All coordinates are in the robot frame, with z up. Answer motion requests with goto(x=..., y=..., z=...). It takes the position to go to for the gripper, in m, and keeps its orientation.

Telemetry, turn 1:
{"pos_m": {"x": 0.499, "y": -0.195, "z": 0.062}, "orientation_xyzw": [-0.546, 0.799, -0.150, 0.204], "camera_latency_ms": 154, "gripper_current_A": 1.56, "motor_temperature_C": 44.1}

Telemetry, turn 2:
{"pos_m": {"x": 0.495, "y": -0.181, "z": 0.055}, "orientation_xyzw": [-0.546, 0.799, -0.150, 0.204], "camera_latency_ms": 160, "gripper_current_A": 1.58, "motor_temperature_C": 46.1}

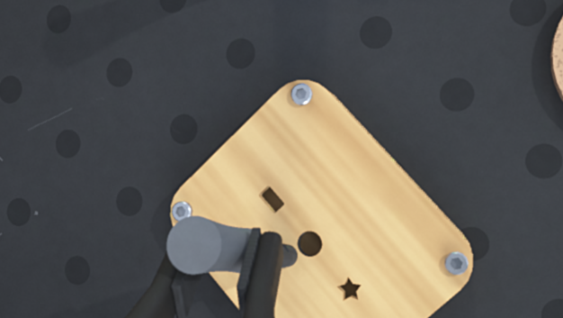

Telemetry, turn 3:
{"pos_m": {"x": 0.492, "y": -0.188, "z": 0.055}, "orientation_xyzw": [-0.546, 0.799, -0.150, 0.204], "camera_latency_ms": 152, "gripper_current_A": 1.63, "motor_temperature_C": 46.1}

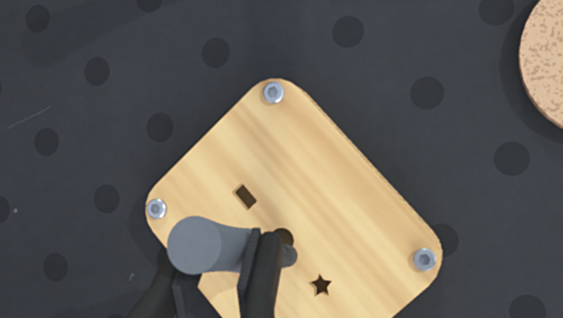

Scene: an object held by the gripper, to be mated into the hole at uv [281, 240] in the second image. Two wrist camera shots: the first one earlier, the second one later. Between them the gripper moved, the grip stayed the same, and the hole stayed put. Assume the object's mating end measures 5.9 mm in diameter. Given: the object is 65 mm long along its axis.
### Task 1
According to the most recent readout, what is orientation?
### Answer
[-0.546, 0.799, -0.150, 0.204]
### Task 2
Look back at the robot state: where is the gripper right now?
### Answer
{"x": 0.492, "y": -0.188, "z": 0.055}
